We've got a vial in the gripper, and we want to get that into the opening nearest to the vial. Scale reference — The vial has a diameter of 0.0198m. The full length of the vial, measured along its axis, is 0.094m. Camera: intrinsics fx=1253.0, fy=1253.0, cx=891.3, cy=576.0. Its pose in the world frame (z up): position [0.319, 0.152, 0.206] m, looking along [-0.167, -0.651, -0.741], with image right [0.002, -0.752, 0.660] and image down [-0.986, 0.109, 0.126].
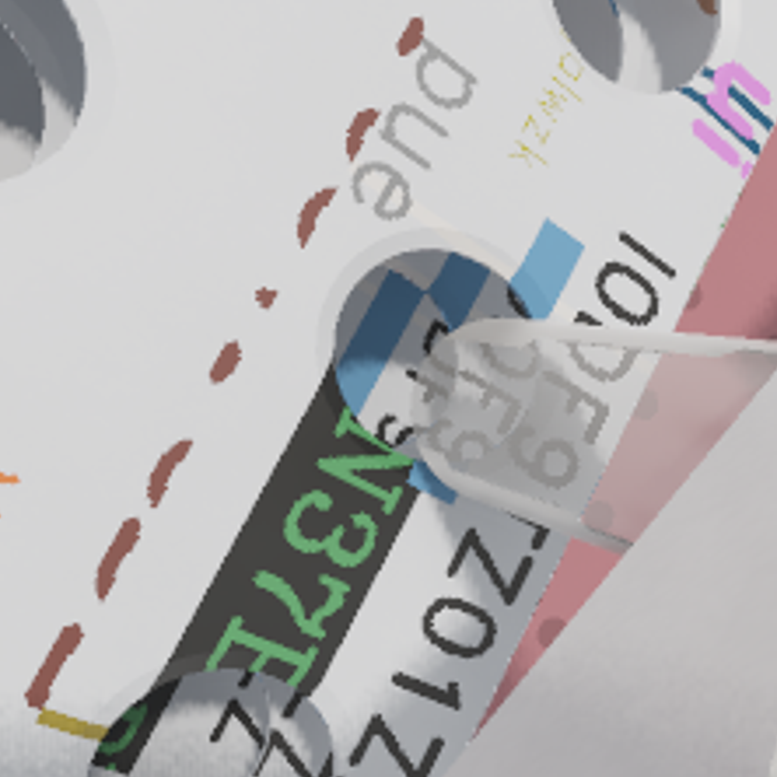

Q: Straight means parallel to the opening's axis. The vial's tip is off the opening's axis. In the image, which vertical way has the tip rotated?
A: Up

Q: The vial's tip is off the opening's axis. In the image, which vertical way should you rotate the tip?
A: Down

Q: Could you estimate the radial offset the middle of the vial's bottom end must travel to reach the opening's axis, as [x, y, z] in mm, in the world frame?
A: [5.7, 4.4, 0.0]

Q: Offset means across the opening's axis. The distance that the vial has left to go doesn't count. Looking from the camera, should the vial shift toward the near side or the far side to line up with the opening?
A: Near side

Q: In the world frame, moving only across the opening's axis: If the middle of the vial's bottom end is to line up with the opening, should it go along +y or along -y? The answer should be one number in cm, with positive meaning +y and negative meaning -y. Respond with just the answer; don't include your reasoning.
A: 0.4

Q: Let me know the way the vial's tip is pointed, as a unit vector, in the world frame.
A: [0.06, -0.04, -1.00]

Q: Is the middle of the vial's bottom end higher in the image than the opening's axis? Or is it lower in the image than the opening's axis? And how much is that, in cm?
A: Lower, 0.6 cm

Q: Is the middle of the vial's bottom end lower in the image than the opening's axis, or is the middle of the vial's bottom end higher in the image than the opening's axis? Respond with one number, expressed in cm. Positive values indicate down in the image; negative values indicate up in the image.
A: 0.6

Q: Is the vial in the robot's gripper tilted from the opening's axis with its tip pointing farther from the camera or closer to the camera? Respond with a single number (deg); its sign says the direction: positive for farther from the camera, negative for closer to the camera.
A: 2
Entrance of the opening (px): (447, 357)
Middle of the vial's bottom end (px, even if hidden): (500, 411)
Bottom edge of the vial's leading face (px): (499, 493)
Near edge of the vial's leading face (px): (416, 409)
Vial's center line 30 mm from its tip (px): (631, 441)
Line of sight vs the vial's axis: 22°
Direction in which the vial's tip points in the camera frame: [-0.63, -0.19, 0.76]
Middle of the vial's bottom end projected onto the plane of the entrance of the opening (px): (490, 410)
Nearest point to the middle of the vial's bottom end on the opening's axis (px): (457, 357)
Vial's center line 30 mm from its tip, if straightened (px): (643, 420)
